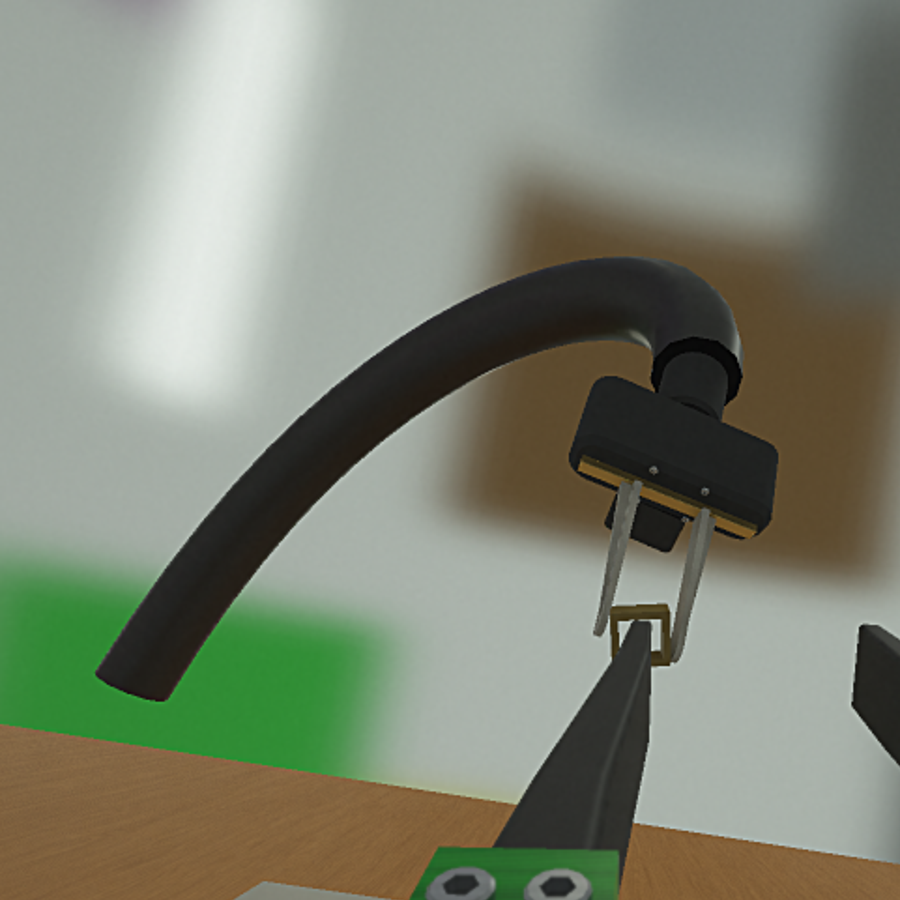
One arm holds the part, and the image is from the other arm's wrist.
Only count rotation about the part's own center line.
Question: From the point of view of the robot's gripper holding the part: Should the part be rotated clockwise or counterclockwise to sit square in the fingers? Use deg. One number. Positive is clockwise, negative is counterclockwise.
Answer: -23.7
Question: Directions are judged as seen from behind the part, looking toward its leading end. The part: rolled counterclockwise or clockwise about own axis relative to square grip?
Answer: Clockwise
